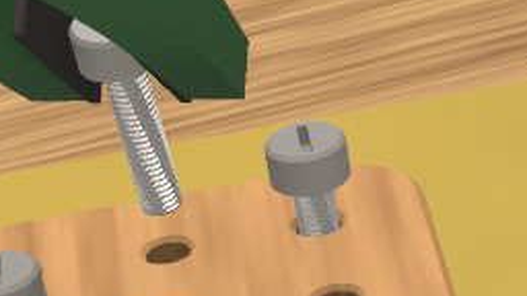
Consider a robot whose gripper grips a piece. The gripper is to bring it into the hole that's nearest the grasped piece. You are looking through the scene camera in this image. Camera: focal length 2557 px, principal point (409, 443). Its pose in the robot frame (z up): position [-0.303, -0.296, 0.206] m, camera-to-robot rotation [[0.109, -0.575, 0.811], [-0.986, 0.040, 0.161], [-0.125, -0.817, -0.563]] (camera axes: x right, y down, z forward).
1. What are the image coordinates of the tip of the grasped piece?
(162, 203)
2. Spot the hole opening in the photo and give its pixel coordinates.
(167, 249)
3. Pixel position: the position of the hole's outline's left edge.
(144, 254)
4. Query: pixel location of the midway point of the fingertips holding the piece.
(143, 75)
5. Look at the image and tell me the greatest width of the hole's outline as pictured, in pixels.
46 px
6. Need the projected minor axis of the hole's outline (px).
22 px
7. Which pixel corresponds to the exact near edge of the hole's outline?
(169, 260)
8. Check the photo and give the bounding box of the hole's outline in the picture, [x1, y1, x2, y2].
[144, 237, 189, 261]
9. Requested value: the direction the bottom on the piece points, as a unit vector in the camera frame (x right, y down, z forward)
[0.16, 0.73, 0.67]
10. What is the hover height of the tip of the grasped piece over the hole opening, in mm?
7 mm
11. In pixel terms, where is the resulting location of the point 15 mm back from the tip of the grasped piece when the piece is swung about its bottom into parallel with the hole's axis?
(137, 87)
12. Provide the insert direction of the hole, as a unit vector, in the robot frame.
[0.00, 0.00, -1.00]
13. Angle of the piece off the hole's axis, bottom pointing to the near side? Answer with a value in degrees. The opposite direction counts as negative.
-7.4
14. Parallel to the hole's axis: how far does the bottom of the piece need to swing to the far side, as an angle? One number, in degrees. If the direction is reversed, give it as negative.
-7.4
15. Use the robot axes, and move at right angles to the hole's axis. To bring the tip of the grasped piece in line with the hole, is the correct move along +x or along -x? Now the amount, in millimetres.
+x, 1 mm
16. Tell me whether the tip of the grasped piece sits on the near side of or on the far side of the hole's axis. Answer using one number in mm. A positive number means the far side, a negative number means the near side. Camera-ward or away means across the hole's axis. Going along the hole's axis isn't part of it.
-1
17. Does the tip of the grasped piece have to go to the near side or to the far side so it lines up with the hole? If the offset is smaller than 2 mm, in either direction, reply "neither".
neither
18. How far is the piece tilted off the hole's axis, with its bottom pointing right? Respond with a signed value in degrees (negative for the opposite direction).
3.4
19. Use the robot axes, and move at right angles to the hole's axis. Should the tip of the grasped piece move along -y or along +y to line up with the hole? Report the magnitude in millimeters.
+y, 1 mm
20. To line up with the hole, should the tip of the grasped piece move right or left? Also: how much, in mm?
0 mm
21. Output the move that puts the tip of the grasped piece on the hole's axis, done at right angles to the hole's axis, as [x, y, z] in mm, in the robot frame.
[0.9, 0.8, 0.0]
